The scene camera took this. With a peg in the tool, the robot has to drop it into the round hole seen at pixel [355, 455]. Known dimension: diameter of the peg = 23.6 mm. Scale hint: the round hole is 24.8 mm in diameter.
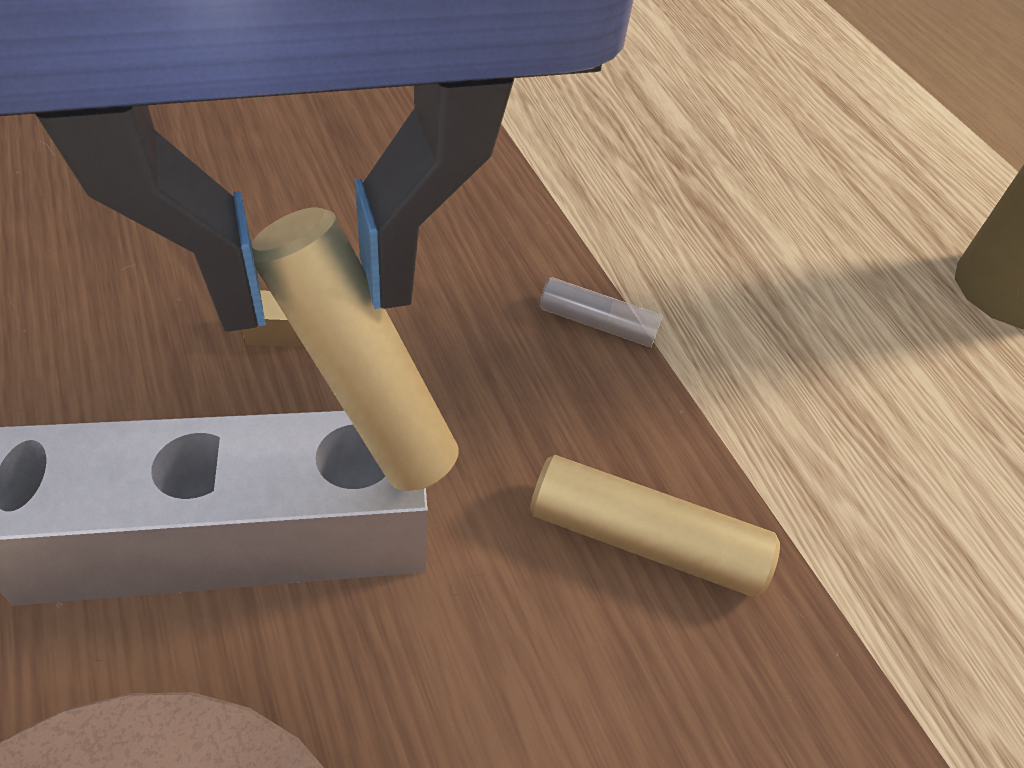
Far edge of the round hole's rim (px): [355, 424]
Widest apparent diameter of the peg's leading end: 64 px
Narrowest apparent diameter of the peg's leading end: 38 px
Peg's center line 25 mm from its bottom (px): [391, 406]
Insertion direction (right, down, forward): [-0.10, 0.63, 0.77]
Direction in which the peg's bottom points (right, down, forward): [0.33, 0.75, 0.57]
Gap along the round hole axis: 6 mm
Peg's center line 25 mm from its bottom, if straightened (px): [426, 417]
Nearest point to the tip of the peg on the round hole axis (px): [354, 444]
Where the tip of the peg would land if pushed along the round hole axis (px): [425, 477]
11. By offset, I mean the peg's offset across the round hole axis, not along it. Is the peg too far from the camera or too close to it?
Too close to the camera, by 10 mm.
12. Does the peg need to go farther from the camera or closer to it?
Farther from the camera, by 10 mm.
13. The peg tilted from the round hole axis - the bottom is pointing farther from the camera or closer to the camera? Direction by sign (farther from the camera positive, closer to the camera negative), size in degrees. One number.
-17
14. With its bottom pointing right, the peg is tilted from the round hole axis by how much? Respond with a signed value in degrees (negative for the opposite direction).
23
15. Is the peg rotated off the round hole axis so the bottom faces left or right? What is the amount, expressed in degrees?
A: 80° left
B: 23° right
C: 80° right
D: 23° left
B
